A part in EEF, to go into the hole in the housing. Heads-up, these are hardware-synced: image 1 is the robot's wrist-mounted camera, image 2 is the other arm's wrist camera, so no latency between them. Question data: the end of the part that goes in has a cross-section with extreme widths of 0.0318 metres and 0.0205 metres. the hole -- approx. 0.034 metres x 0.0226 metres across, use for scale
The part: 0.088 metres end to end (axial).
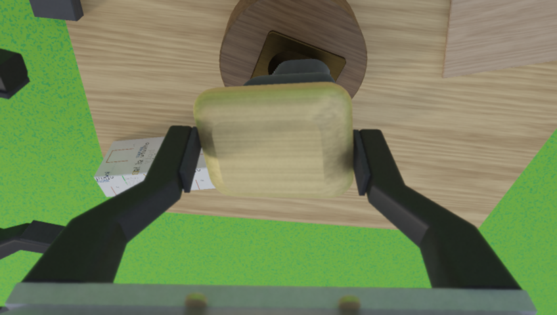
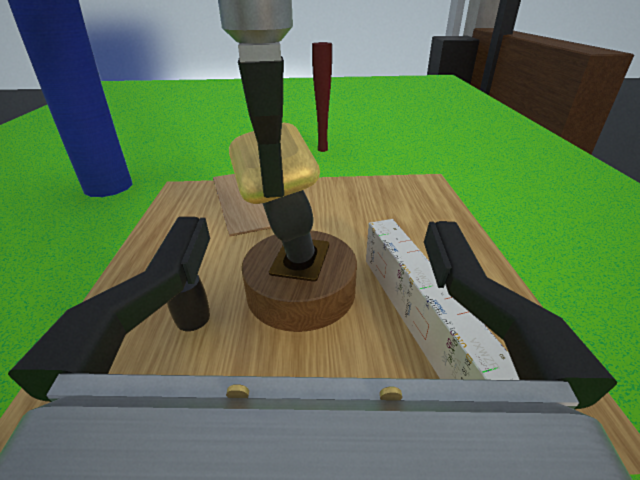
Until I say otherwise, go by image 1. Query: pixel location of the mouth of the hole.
x=297, y=72
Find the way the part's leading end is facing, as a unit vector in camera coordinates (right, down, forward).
[0.19, -0.50, 0.85]
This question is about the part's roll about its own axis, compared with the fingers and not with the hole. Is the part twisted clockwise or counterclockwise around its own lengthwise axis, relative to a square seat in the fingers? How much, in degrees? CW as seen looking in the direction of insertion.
8° counterclockwise
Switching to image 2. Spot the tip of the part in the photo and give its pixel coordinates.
x=298, y=247
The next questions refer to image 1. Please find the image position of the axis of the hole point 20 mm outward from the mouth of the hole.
x=298, y=91
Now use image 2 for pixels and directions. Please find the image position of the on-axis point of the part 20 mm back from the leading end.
x=292, y=228
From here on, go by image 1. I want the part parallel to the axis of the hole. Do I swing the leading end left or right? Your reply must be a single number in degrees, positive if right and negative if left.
-10
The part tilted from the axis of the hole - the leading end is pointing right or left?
right
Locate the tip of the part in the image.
x=302, y=76
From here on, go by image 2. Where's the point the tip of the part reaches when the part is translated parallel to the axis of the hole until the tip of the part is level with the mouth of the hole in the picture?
x=299, y=253
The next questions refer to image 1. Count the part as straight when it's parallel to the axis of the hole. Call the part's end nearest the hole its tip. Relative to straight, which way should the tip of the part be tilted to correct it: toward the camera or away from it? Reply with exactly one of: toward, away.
toward
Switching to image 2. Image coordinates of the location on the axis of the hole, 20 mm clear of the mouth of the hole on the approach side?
x=299, y=233
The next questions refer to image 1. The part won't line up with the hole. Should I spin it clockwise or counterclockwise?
Spin it 30° clockwise.
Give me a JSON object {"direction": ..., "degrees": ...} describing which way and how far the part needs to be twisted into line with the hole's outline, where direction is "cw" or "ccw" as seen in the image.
{"direction": "cw", "degrees": 30}
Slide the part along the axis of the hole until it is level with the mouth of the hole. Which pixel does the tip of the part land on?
x=301, y=71
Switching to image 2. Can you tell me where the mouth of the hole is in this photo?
x=300, y=256
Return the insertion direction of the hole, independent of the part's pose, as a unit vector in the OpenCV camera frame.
[0.01, 0.82, 0.57]
